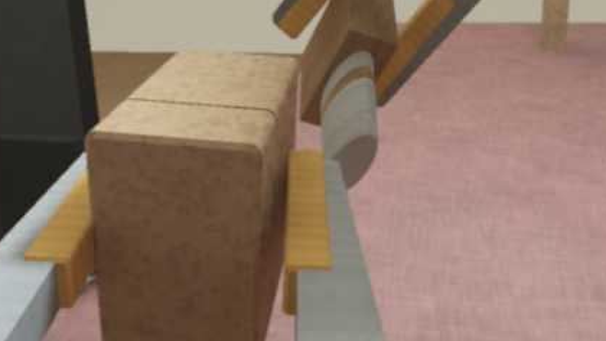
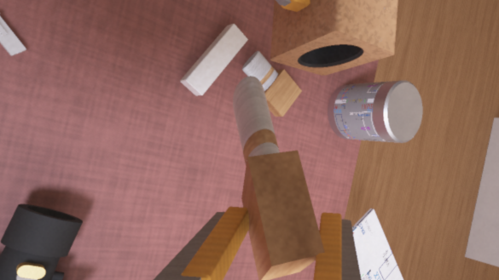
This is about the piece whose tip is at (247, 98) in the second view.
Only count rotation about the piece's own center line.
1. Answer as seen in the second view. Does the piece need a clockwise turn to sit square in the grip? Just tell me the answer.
No
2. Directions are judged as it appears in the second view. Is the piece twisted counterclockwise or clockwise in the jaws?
Clockwise
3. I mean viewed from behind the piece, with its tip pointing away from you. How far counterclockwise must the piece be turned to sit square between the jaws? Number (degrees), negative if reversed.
14
